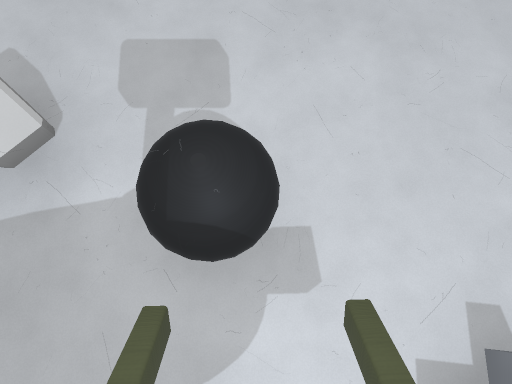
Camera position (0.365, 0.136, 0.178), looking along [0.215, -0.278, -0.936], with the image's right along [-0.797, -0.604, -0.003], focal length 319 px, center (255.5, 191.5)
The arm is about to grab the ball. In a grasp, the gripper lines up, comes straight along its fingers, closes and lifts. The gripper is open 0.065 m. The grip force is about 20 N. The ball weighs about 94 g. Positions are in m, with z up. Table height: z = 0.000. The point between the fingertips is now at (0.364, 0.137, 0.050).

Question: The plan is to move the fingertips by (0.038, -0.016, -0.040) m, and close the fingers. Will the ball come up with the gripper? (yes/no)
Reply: no
